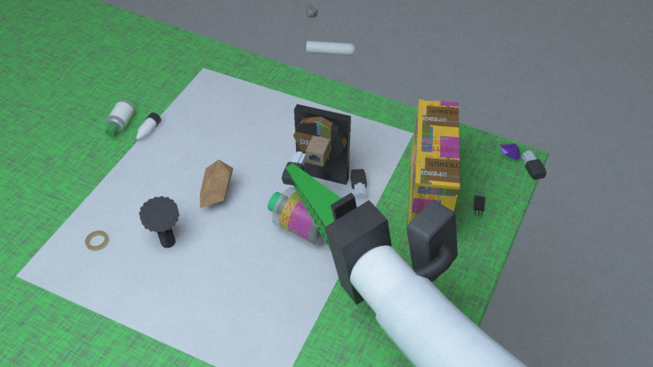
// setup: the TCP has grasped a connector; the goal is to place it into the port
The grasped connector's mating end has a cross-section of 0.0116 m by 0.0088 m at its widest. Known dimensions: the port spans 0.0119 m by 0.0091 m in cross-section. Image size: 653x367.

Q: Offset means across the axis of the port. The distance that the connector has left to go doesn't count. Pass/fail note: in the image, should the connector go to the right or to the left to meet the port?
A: To the right

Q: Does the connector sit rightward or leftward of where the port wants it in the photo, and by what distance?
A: Leftward, 14 mm

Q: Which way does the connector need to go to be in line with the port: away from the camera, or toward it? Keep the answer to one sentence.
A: It needs to go away from the camera.
